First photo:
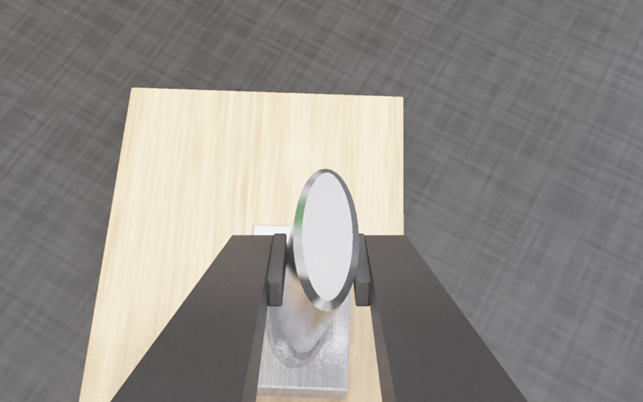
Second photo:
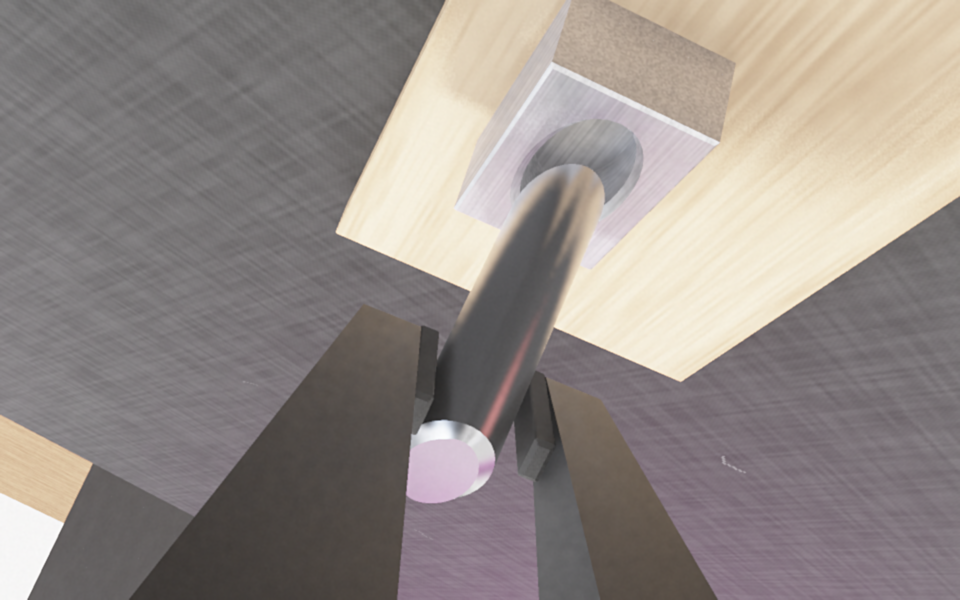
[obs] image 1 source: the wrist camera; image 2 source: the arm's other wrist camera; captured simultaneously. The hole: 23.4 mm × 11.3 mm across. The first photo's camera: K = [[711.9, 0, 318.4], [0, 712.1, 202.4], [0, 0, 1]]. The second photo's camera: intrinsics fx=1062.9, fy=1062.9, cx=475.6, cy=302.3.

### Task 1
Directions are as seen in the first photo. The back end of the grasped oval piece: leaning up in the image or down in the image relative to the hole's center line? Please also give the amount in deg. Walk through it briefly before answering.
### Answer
Tip at (302, 296)
30 mm back along its center line: (322, 247)
If it were straight, that would be at (297, 243)
The difference has a component of 3.8 px down in the image
At about 6.25 px/mm, that's 3.8 / 6.25 = 0.6 mm
Its back end leans asin(0.6 / 30) = 1° that way, so its tip points up in the image
So: 1° down
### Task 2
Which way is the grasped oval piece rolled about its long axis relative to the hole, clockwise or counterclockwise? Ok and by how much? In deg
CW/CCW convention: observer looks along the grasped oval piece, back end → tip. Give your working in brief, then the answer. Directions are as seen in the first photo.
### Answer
Across its tip, its midline runs from (283, 295) to (321, 296)
Matched to the hole, that would run from (283, 294) to (321, 297)
So it's rolled about 2° counterclockwise
So: 2° counterclockwise
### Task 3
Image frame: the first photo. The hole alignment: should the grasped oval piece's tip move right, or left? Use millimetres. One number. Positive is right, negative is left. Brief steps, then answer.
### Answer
Tip at (302, 296), hole at (298, 303)
Gap along the axis ≈ 4.9 mm
Pushed straight in, it lands at (303, 302)
Its miss has a component of 5.2 px right
Scale that way ≈ 5.09 px/mm
Offset = 5.2 / 5.09 = 1.0 mm
So: -1.0
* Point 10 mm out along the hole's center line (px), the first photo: (296, 289)
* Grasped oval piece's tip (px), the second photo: (556, 210)
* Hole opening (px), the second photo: (573, 181)
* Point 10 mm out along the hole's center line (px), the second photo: (554, 248)
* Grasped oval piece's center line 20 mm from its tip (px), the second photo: (494, 344)
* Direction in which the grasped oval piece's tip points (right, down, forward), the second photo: [0.37, -0.77, 0.52]
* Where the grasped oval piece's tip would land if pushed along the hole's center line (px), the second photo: (565, 178)
